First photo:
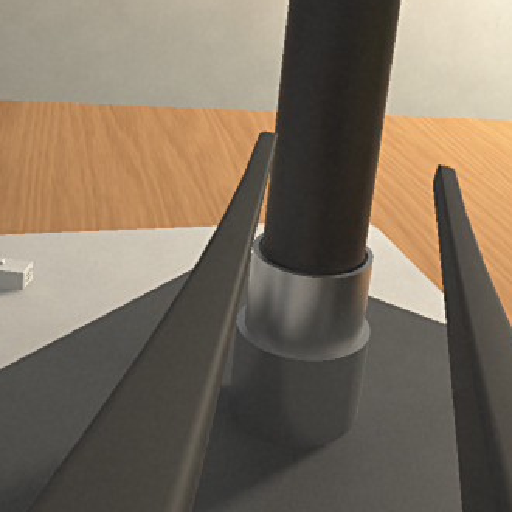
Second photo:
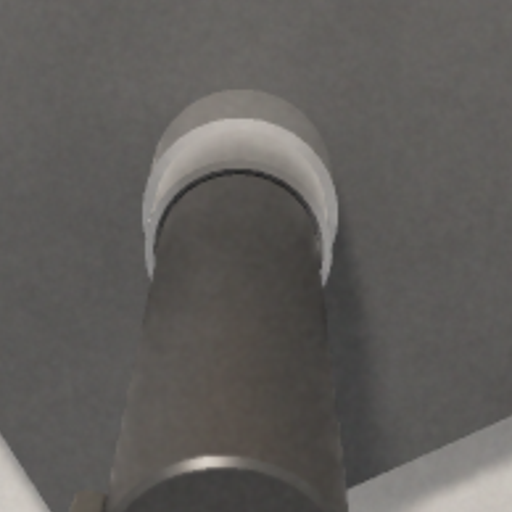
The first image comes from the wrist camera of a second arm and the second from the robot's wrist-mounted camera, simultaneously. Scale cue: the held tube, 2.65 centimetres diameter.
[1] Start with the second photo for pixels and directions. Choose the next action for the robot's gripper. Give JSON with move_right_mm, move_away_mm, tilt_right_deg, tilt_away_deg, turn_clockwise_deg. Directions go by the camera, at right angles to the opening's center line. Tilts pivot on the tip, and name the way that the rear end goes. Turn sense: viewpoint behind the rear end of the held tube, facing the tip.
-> {"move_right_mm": 0.0, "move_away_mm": 0.0, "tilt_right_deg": 0, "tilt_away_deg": 0, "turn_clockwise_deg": 0}
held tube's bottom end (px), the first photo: (313, 249)
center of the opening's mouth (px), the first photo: (313, 250)
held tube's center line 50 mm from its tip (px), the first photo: (337, 59)
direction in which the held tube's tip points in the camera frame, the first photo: [-0.13, 0.96, 0.25]
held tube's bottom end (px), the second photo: (238, 252)
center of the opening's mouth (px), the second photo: (238, 252)
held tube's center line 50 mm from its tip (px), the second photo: (233, 368)
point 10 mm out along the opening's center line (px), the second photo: (237, 271)
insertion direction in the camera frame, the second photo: [0.01, -0.43, 0.90]
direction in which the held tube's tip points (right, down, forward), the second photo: [0.01, -0.43, 0.90]
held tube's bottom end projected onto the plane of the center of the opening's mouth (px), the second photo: (238, 252)
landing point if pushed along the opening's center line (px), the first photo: (313, 250)
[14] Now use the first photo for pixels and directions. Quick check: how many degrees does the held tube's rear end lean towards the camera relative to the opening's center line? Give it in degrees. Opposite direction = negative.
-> 0
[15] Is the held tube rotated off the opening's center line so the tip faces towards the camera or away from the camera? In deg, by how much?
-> 0 degrees
